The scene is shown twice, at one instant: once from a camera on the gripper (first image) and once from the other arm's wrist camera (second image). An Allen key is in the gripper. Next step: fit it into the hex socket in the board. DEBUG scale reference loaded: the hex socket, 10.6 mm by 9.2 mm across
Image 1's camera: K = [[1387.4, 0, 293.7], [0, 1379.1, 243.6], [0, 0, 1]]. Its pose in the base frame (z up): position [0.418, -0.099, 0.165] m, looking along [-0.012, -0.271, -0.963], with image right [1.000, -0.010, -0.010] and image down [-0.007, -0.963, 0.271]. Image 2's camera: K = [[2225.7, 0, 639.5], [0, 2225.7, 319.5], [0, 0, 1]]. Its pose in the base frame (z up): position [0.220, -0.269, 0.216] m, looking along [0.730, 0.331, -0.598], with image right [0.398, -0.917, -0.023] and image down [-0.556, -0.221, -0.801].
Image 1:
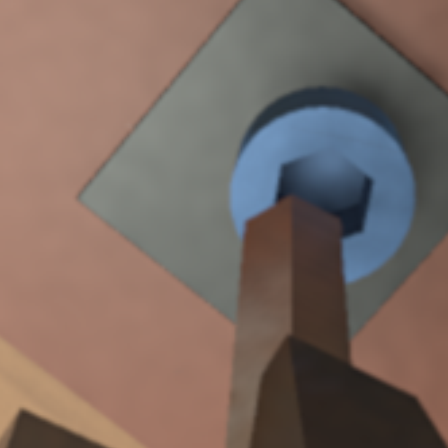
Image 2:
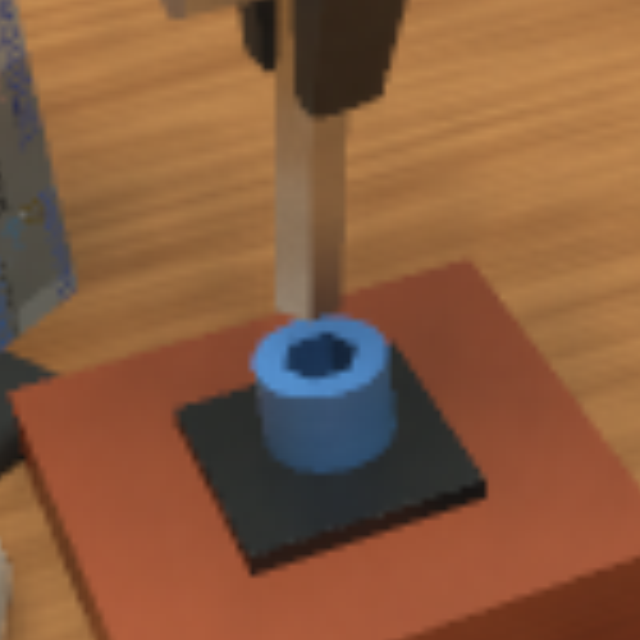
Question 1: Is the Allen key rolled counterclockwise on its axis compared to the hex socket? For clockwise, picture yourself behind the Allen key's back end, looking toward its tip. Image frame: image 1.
yes
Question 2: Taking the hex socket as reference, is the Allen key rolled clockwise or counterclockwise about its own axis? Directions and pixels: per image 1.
counterclockwise
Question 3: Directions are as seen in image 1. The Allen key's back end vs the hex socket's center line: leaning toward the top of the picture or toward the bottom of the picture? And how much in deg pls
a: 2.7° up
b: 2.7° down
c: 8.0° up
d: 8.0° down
d
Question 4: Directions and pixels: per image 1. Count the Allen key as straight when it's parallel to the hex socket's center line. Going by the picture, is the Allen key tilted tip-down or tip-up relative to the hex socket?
tip-up
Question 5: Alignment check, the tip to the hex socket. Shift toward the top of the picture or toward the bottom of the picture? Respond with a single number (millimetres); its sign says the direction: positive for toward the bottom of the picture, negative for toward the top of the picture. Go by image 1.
-1.3
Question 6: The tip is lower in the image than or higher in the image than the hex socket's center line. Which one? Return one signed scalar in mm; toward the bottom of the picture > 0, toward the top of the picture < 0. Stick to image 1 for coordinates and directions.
+1.3
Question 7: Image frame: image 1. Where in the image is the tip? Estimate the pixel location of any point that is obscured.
(292, 242)
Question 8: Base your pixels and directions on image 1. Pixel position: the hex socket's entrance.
(322, 198)
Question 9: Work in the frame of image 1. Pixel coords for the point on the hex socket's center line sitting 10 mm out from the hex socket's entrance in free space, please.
(323, 224)
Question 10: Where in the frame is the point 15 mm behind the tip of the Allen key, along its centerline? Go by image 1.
(292, 317)
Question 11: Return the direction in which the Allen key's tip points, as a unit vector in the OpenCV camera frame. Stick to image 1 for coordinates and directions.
[0.00, -0.40, 0.92]
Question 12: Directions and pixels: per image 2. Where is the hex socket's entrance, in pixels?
(320, 356)
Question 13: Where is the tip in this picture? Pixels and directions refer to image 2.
(308, 301)
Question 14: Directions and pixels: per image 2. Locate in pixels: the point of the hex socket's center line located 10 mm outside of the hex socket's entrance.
(311, 296)
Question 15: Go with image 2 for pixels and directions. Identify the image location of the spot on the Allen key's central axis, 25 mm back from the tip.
(311, 144)
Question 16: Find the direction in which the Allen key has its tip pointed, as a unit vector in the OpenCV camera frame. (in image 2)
[-0.11, 0.77, 0.63]
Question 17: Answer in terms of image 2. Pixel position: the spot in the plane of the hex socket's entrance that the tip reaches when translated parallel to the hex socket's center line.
(318, 370)
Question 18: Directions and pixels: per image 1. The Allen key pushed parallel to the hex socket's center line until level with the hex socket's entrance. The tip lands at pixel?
(294, 211)
